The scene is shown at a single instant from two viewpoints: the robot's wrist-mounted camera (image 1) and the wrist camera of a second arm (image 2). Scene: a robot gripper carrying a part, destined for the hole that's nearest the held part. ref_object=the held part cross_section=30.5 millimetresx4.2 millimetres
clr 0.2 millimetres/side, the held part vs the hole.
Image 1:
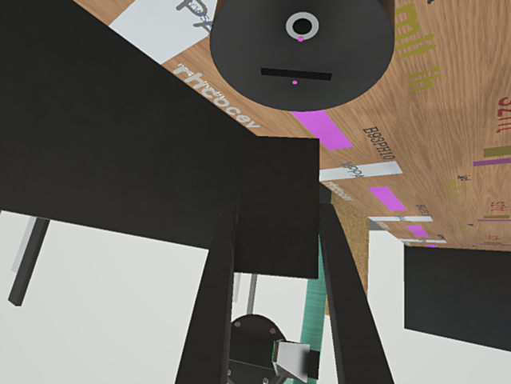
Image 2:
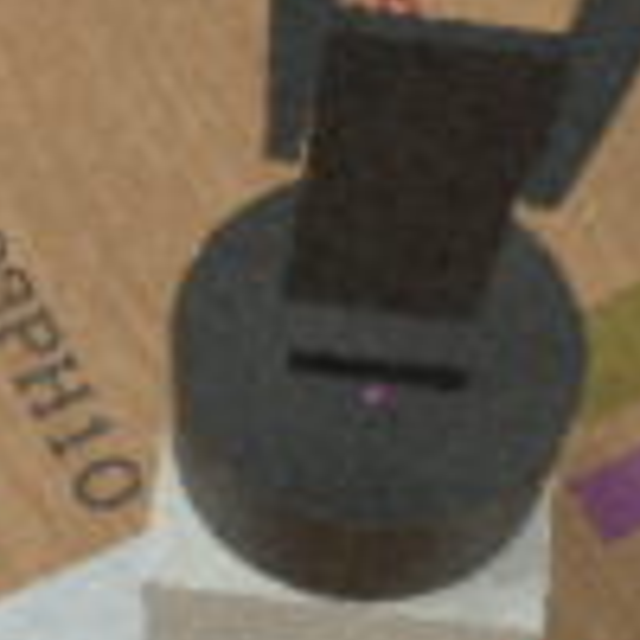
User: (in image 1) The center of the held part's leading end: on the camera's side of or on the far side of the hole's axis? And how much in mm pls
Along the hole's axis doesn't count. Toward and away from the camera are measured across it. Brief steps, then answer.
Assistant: Image 1: tip at (283, 139), hole at (295, 74)
Image 2: tip at (378, 302), hole at (376, 370)
Let g be the gap along the axis, d the offset away from image 1's camera, and s the offset to the right in image 1
s ≈ -2.2 mm
In image 1 it looks 25.9 mm out along the axis: 0.78 g + 0.63 d + 0.01 s = 25.9
In image 2 it looks 10.4 mm out along the axis: 0.53 g - 0.85 d + 0.07 s = 10.4
Solving: g = 28.8 mm, d = 5.5 mm
So: far side, 5.5 mm

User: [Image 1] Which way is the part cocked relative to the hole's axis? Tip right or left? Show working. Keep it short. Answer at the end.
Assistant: Tip at (283, 139)
50 mm back along its center line: (275, 257)
If it were straight, that would be at (268, 257)
The difference has a component of 6.7 px right
At about 2.68 px/mm, that's 6.7 / 2.68 = 2.5 mm
Its rear end leans asin(2.5 / 50) = 3° that way, so its tip points left
So: left

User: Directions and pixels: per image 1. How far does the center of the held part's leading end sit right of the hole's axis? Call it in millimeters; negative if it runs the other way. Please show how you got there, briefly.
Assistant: Tip at (283, 139), hole at (295, 74)
Gap along the axis ≈ 28.9 mm
Pushed straight in, it lands at (290, 82)
Its miss has a component of 4.8 px left
Scale that way ≈ 2.24 px/mm
Offset = 4.8 / 2.24 = 2.1 mm
So: -2.1

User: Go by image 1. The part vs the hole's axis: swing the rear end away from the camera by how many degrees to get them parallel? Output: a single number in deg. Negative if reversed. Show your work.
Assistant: If it were straight, the part would be seen about 63° from end-on
It's seen about 58° from end-on
Its rear end leans 63 - 58 = 5° towards the camera, so its tip points away from the camera
So: +5
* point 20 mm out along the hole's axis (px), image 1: (291, 114)
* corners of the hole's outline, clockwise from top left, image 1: (260, 67), (332, 73), (330, 80), (261, 74)
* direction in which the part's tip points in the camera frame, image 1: [0.09, -0.93, 0.35]
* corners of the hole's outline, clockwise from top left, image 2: (288, 348), (467, 369), (465, 392), (285, 371)
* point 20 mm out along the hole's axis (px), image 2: (389, 305)
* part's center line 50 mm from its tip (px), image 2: (439, 66)
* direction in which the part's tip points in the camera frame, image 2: [-0.07, 0.45, 0.89]
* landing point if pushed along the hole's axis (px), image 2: (361, 396)

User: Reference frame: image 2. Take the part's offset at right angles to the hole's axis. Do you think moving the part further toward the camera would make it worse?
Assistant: Yes

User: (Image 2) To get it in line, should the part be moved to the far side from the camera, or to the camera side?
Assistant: To the far side from the camera, 5.7 mm.
